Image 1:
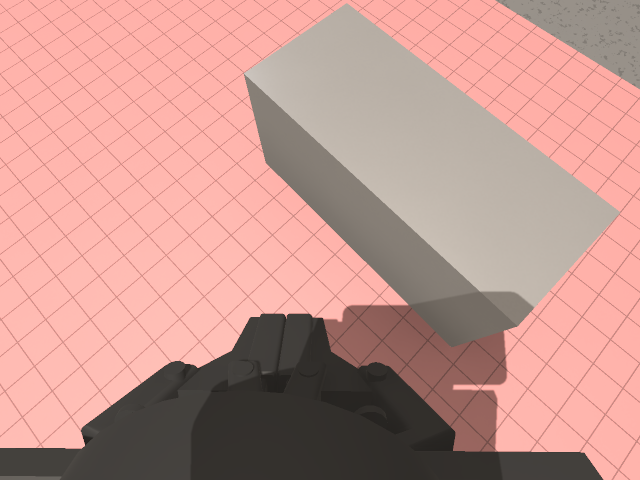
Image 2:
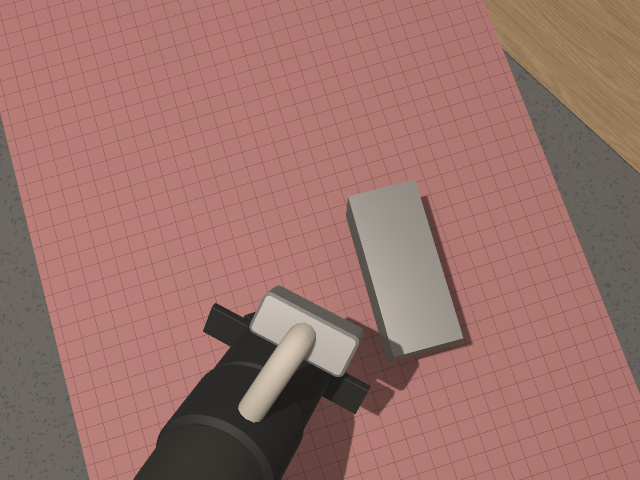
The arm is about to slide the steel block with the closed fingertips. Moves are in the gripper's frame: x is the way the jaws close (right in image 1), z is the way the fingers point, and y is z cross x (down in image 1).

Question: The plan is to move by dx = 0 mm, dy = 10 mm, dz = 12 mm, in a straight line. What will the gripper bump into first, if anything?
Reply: Nothing
